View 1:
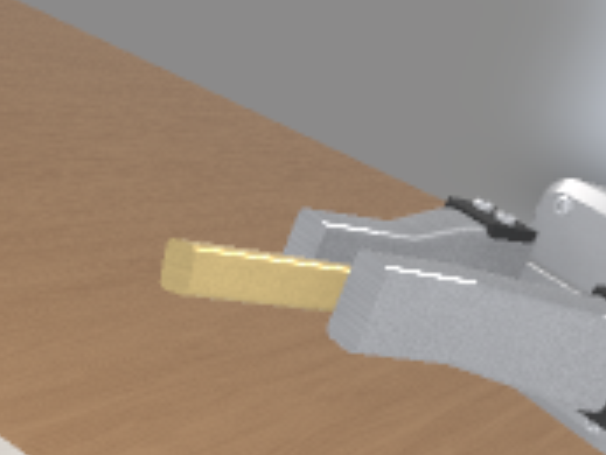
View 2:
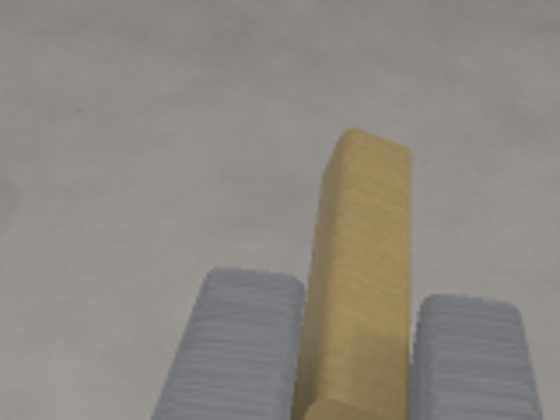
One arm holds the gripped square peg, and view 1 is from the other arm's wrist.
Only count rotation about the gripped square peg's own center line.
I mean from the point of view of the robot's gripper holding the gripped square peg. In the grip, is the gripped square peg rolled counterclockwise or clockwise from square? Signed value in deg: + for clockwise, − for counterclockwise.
+16.4
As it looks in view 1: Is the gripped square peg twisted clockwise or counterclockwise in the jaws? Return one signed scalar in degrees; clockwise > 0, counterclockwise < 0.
-16.4
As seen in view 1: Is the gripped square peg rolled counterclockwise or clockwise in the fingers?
Counterclockwise
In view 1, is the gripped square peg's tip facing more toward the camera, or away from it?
Toward
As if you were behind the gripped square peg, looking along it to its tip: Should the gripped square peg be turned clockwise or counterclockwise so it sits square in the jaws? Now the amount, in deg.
Counterclockwise, 16.4°
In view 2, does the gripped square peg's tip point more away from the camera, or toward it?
Away
